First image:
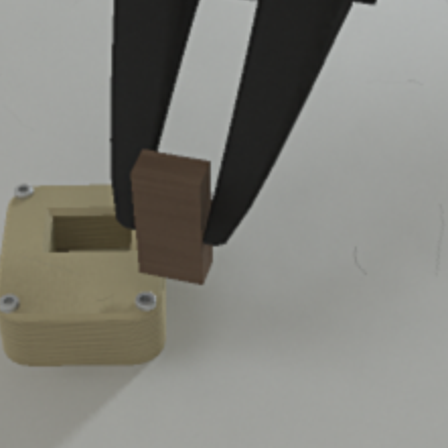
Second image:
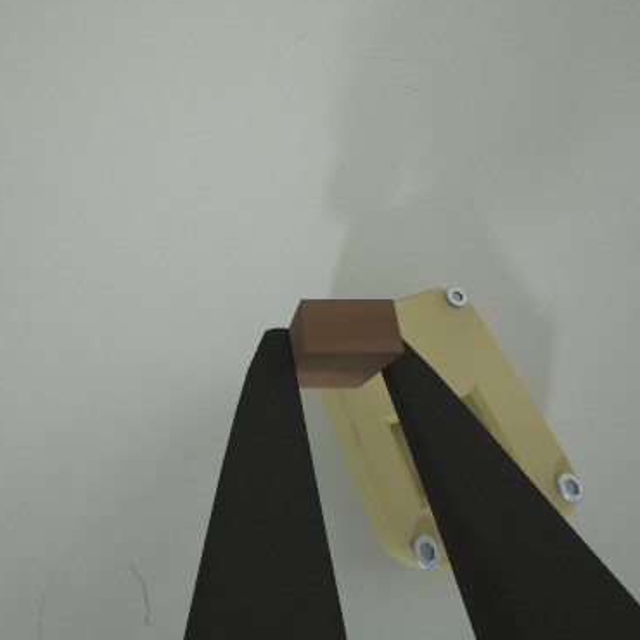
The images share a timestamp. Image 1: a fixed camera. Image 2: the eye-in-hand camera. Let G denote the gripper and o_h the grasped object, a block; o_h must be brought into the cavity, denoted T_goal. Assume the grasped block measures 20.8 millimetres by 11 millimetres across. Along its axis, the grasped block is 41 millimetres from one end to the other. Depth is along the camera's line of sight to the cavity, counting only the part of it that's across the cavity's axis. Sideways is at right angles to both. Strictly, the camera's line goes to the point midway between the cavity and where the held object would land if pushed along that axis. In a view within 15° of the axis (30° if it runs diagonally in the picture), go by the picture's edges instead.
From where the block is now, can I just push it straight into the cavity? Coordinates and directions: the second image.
Not yet. Twist the block 17° anticlockwise, as seen from its rear end. Shift the block 31 mm toward the bottom of the picture and 25 mm further from the camera. Then slide it straight in.
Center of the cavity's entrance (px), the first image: (90, 229)
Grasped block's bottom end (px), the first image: (176, 266)
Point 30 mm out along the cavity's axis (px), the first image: (83, 160)
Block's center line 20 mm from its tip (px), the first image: (173, 220)
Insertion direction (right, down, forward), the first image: [0.04, 0.71, 0.70]
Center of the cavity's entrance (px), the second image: (449, 441)
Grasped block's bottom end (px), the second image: (319, 366)
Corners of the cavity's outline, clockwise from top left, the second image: (390, 423), (473, 392), (511, 460), (423, 497)
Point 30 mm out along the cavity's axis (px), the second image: (498, 429)
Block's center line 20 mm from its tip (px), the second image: (332, 349)
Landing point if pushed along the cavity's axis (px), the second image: (314, 373)
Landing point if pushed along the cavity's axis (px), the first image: (177, 286)
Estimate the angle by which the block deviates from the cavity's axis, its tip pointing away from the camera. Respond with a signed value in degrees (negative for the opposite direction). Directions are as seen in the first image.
0
